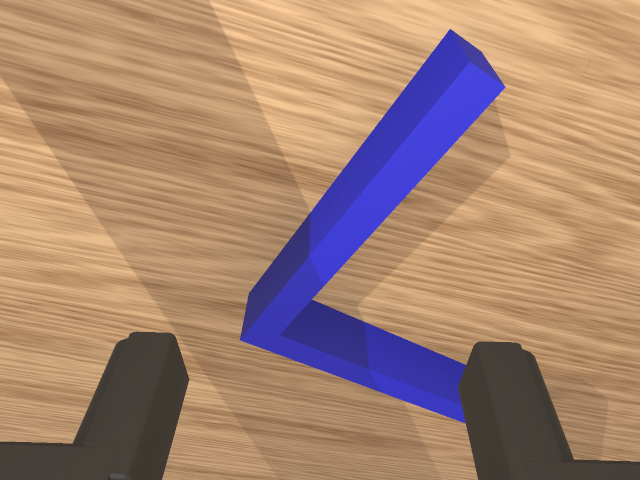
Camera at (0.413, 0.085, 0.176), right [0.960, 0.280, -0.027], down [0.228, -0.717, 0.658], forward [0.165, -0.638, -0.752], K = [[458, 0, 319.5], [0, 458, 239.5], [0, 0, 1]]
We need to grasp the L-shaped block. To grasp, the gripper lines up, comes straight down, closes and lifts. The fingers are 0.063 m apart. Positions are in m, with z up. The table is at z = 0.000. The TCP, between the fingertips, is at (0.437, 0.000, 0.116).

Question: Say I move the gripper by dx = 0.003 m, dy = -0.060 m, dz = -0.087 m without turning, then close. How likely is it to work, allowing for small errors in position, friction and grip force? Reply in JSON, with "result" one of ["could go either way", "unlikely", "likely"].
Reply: {"result": "likely"}

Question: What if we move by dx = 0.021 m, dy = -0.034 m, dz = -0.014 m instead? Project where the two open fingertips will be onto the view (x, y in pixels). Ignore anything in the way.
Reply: (256, 393) and (464, 399)

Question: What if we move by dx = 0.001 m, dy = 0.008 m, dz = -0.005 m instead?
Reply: (199, 318) and (483, 326)
